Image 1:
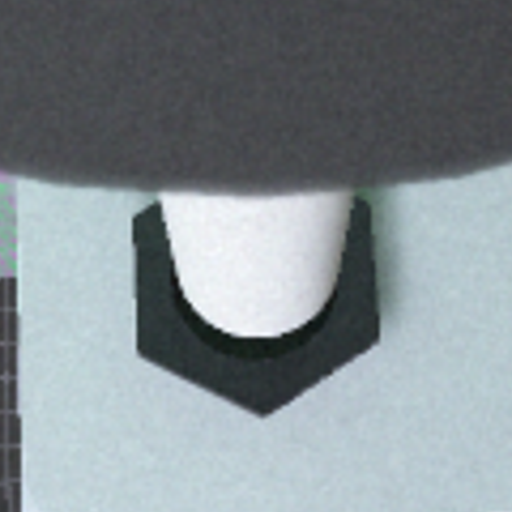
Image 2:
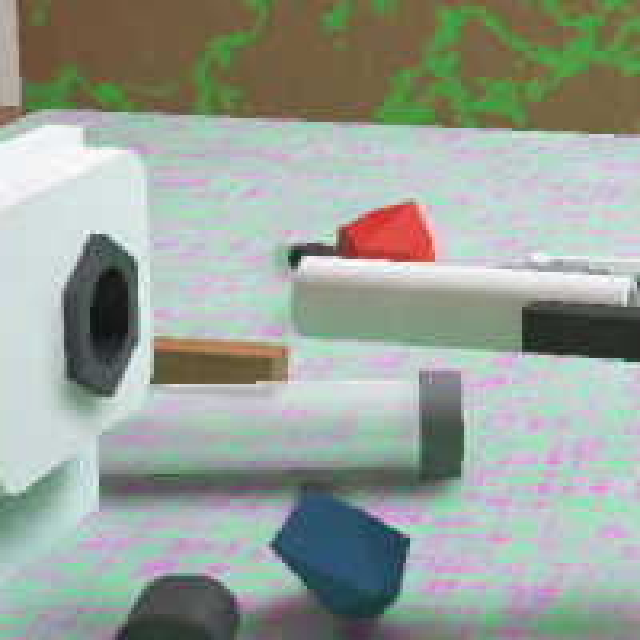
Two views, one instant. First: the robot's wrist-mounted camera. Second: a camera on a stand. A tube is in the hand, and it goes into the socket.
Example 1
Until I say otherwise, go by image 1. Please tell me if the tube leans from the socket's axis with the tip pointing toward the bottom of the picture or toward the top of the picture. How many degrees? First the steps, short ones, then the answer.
Tip at (257, 256)
20 mm back along its center line: (257, 215)
If it were straight, that would be at (256, 215)
The difference has a component of 0.1 px toward the top of the picture
At about 8.77 px/mm, that's 0.1 / 8.77 = 0.0 mm
Its tail end leans asin(0.0 / 20) = 0° that way
Answer: 0°

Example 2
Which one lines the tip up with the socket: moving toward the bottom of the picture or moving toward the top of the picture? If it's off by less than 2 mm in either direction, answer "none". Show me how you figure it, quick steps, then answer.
Tip at (257, 256), socket at (255, 276)
Gap along the axis ≈ 51.3 mm
Pushed straight in, it lands at (260, 332)
Its miss has a component of 56.0 px toward the bottom of the picture
Scale that way ≈ 6.49 px/mm
Offset = 56.0 / 6.49 = 8.6 mm
Answer: up

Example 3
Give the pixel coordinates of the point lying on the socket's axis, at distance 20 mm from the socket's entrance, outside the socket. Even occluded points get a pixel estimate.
(253, 246)

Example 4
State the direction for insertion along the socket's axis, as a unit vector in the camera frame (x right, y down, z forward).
[0.01, 0.27, 0.96]

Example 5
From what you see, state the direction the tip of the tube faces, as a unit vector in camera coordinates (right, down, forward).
[0.00, 0.27, 0.96]

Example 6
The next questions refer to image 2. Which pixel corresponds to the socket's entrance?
(109, 316)

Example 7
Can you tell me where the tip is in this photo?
(304, 296)

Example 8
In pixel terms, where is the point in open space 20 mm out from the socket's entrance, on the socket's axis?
(185, 322)

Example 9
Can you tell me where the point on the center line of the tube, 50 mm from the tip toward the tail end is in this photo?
(502, 310)

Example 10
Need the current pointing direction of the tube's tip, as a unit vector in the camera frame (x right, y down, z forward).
[-0.98, -0.07, 0.18]

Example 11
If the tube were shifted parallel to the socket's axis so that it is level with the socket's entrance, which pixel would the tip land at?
(107, 283)

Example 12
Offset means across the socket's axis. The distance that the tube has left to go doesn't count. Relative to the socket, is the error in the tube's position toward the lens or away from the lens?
Toward the lens

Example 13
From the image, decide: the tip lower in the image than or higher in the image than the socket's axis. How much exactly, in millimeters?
higher, 8.3 mm
